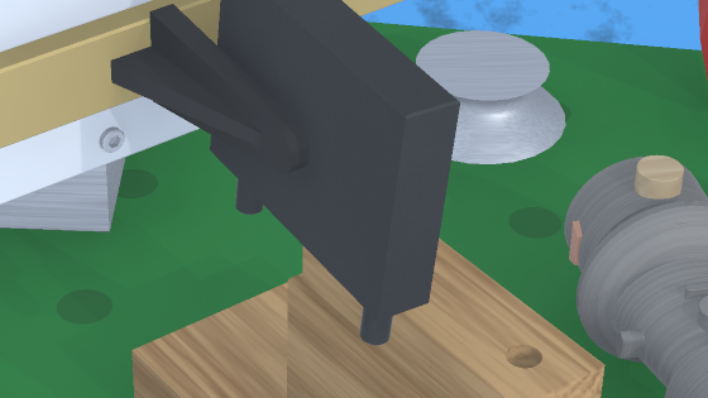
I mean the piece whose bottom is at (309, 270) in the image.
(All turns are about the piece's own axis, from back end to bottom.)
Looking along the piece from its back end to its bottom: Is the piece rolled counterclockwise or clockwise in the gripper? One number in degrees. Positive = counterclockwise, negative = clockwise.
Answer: -3
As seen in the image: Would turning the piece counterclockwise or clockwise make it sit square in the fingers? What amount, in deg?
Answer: counterclockwise, 3 deg
